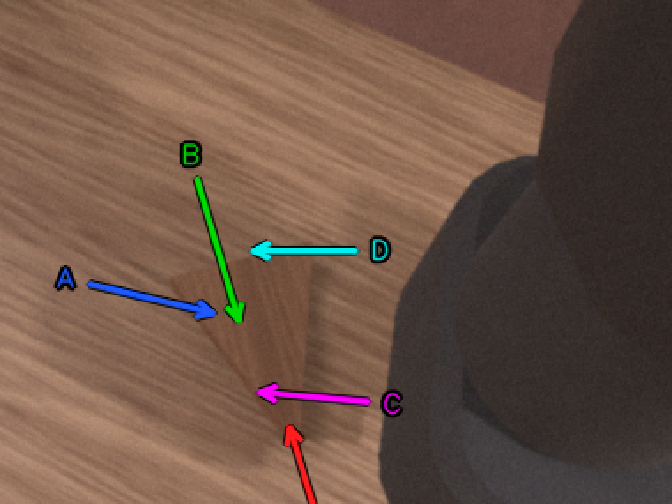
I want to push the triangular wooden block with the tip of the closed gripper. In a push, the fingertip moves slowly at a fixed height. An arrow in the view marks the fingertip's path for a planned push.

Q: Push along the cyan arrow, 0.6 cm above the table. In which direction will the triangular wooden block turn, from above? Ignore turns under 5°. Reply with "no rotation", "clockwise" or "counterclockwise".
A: counterclockwise
